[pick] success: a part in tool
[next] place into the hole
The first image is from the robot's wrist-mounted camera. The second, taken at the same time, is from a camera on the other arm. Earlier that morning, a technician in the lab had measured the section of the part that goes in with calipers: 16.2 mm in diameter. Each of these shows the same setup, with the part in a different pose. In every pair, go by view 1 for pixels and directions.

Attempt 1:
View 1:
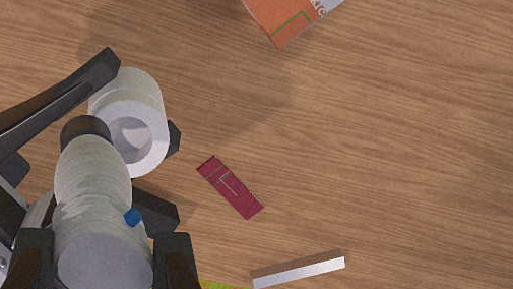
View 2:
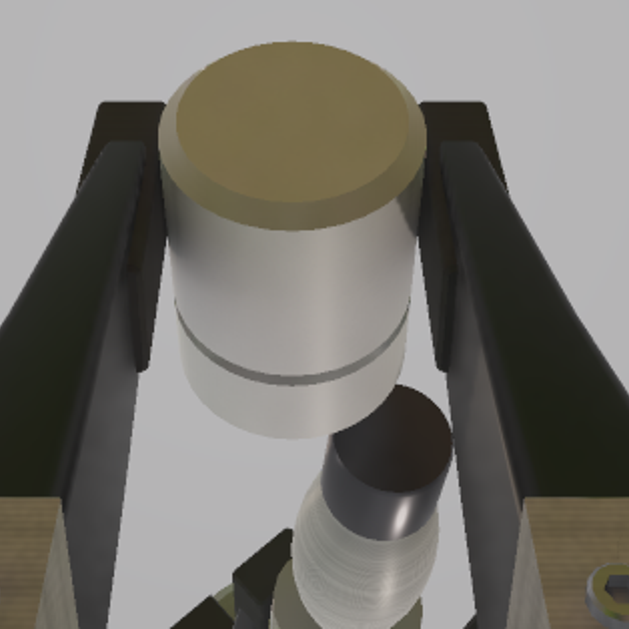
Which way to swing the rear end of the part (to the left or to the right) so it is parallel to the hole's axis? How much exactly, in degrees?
left, 6 degrees
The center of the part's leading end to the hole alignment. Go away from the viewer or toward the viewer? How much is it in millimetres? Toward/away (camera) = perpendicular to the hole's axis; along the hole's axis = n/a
away, 4.9 mm
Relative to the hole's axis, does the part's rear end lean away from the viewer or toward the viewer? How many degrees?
0 degrees
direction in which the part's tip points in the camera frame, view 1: [-0.09, -0.51, 0.86]

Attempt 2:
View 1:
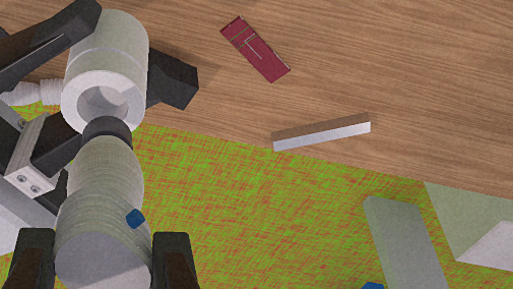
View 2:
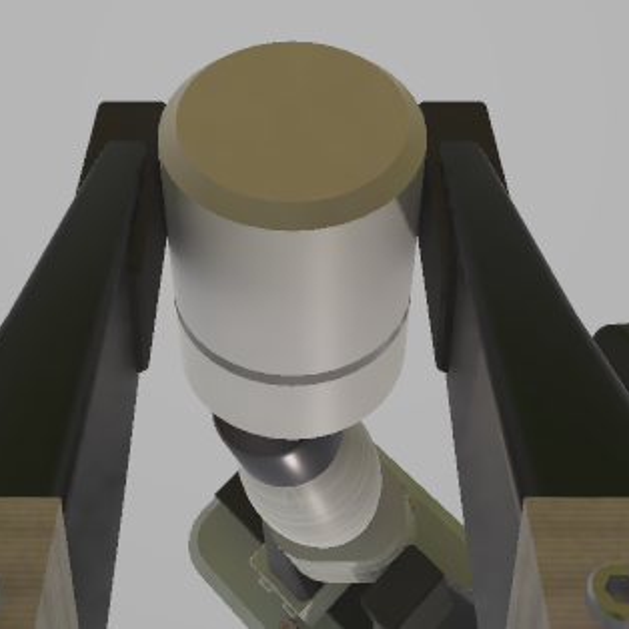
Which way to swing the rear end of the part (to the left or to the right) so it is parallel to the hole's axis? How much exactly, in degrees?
left, 2 degrees
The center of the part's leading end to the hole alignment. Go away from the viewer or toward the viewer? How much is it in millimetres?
toward, 1.8 mm
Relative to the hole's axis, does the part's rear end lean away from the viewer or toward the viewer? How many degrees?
toward, 18 degrees
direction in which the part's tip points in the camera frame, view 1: [0.01, -0.51, 0.86]

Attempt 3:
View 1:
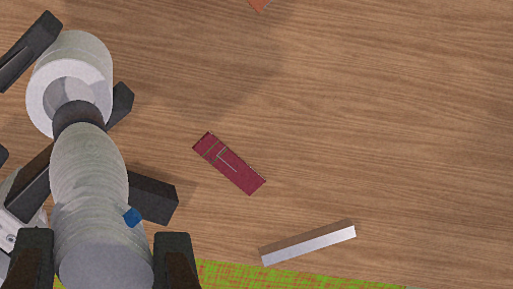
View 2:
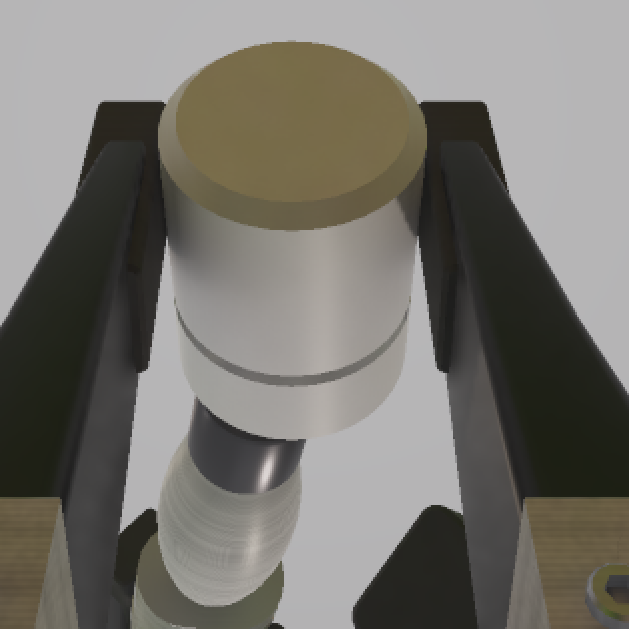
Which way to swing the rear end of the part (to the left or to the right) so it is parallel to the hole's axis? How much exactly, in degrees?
left, 9 degrees
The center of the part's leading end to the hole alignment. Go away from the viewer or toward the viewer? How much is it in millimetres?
toward, 2.3 mm
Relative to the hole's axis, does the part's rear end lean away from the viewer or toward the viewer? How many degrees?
away, 4 degrees
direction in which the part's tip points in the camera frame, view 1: [-0.13, -0.58, 0.81]

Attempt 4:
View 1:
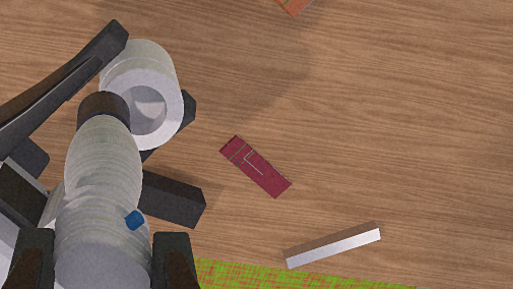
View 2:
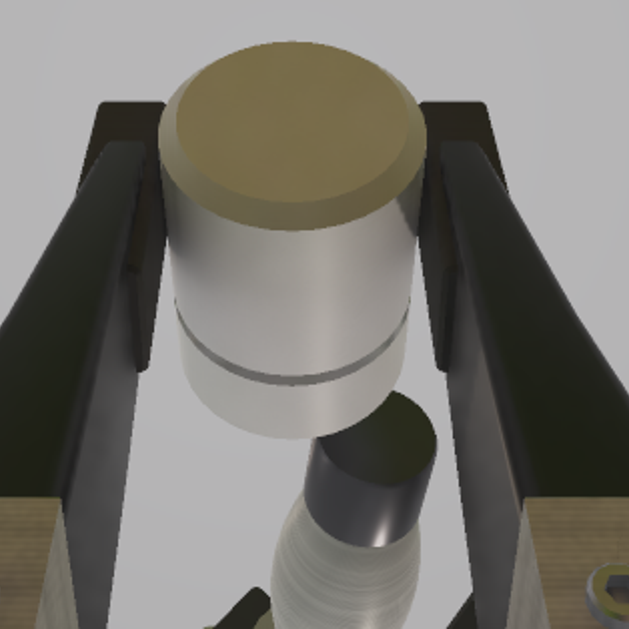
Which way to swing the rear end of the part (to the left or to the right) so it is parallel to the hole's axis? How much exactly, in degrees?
0 degrees
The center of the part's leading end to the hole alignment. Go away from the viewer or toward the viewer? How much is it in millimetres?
away, 3.8 mm
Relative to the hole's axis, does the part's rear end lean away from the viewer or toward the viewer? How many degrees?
away, 8 degrees
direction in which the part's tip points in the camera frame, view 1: [0.00, -0.62, 0.79]

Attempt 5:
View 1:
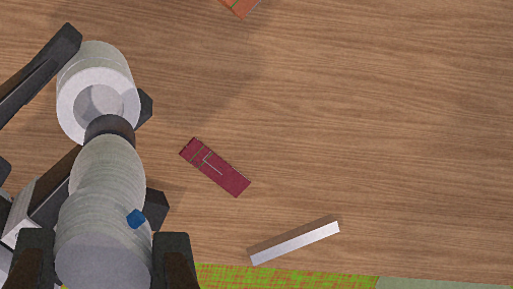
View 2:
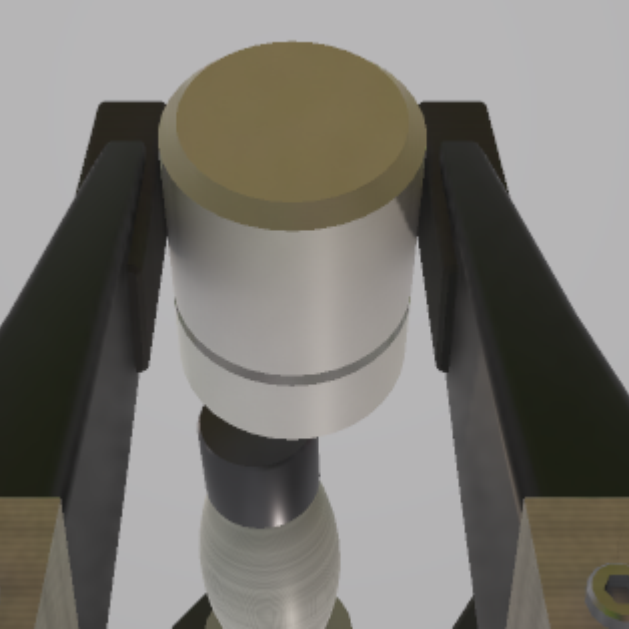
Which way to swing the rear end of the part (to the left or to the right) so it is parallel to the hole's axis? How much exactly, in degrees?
right, 5 degrees
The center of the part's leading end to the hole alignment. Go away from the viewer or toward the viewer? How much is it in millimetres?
toward, 4.5 mm
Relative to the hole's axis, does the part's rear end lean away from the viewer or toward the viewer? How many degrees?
away, 1 degree
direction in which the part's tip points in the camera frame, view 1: [0.02, -0.51, 0.86]

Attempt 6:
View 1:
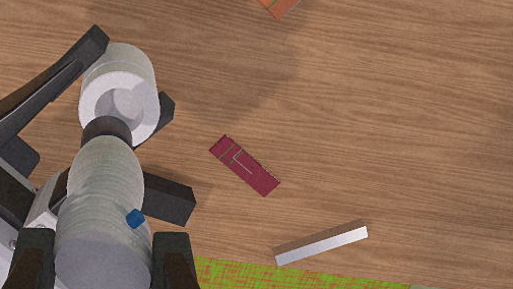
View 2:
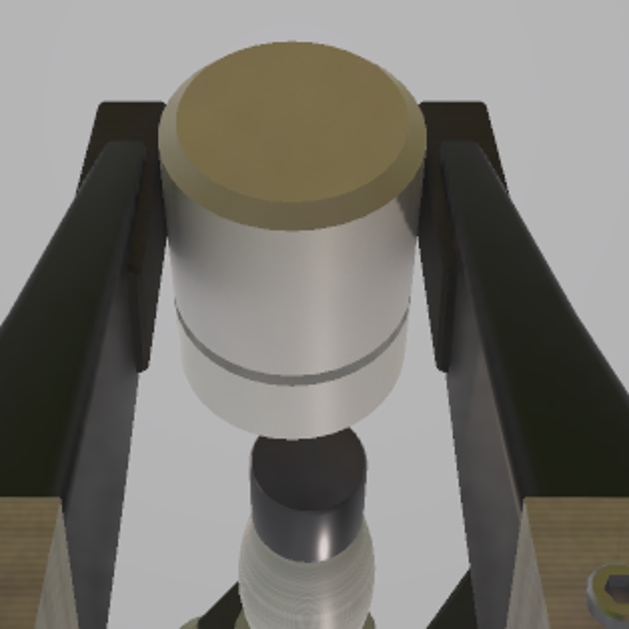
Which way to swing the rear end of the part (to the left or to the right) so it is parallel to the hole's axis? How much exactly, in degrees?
0 degrees
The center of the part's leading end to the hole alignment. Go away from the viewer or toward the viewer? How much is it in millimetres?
toward, 1.0 mm
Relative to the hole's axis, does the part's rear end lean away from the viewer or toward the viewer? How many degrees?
0 degrees
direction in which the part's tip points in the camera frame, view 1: [0.01, -0.51, 0.86]
